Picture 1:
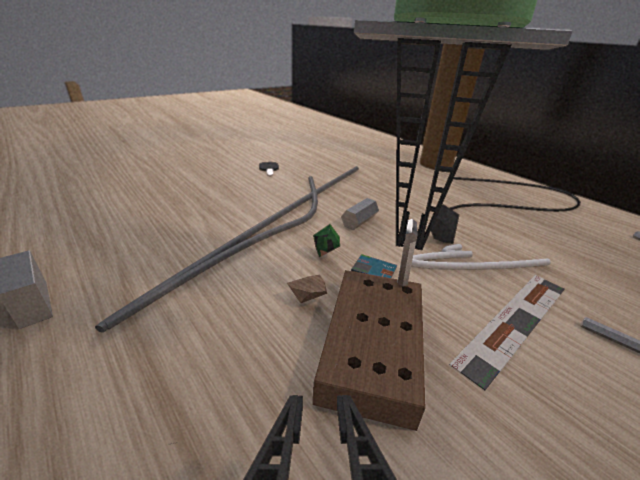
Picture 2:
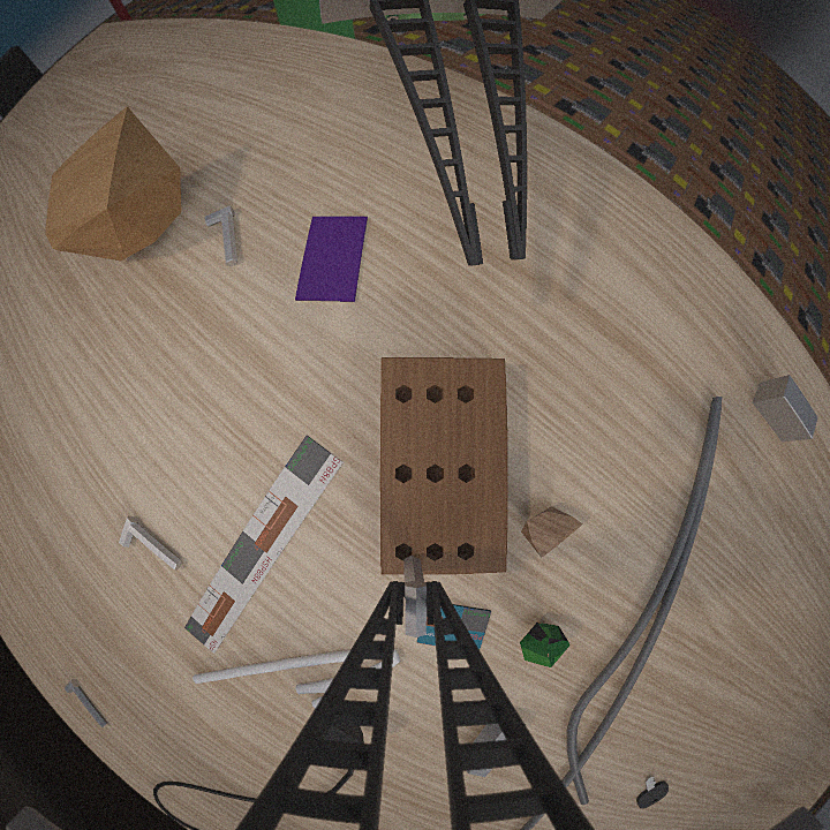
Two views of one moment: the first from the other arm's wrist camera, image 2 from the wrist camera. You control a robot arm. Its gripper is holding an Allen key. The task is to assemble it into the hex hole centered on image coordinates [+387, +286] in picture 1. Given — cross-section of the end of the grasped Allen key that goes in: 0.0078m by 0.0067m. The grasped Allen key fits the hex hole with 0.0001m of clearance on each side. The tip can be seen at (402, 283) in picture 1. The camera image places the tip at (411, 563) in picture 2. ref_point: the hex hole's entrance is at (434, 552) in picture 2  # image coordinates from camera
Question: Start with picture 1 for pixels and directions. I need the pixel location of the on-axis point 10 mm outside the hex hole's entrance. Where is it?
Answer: (389, 274)
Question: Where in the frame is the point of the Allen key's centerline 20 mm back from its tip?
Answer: (406, 259)
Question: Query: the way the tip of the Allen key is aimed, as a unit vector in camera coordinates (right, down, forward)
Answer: [-0.01, 0.84, 0.54]
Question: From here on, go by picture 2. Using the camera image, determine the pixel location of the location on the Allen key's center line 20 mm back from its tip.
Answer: (413, 577)
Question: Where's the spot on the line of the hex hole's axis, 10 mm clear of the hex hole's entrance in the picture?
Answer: (436, 558)
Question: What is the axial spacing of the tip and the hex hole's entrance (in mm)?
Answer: 1.3 mm
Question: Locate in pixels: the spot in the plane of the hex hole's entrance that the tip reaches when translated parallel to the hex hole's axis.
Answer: (412, 562)
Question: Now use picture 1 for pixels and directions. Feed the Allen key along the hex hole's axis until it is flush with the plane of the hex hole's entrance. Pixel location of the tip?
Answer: (402, 284)
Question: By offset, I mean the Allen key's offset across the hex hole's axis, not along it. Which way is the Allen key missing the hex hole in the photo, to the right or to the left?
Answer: It's missing it to the right.
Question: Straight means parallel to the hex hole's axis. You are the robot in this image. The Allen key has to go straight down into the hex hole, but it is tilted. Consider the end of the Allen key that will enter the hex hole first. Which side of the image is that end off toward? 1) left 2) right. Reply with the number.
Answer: 2
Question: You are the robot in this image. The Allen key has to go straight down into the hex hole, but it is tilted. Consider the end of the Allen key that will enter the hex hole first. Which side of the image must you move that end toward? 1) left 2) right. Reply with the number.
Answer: 1
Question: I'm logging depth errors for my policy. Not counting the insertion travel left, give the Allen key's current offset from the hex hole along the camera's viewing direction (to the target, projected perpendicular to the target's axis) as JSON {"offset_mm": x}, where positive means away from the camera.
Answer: {"offset_mm": 5.5}
